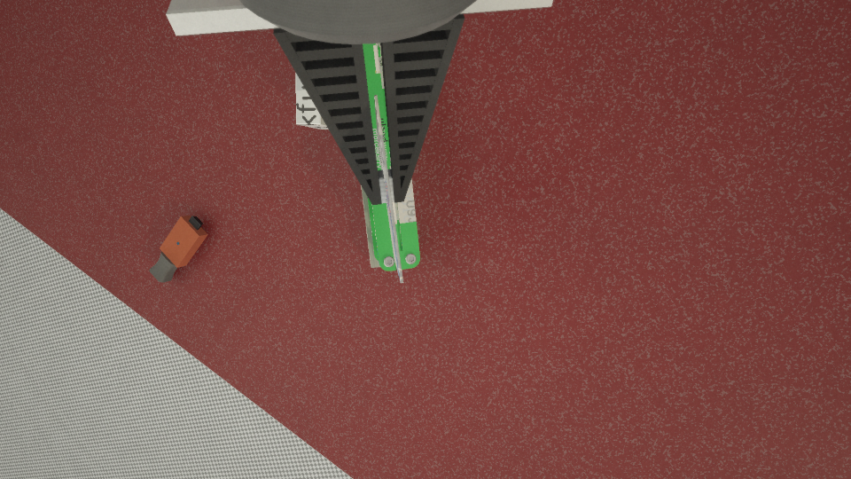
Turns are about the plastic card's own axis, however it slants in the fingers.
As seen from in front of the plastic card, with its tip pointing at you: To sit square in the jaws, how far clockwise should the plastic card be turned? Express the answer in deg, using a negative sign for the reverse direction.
-1.4

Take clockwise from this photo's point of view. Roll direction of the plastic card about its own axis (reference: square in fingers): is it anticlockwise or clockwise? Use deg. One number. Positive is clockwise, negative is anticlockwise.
-1.4
